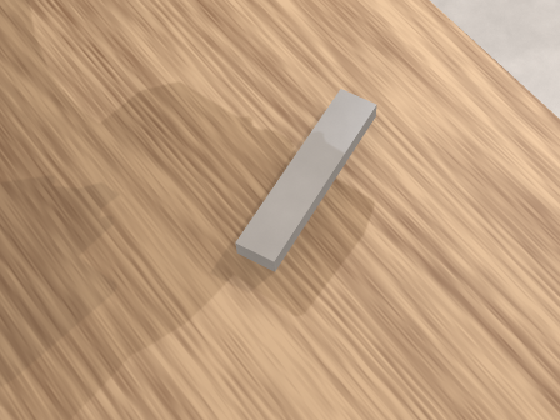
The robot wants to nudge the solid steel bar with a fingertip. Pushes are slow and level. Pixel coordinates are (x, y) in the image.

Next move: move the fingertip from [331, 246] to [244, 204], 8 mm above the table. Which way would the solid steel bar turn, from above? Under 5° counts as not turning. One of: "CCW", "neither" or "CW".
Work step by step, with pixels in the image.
In the image, it goes mostly left.
The center of mass is at [309, 176].
The push's line passes below the center of mass.
Pushing left, below the center of mass, turns it clockwise.
Answer: CW
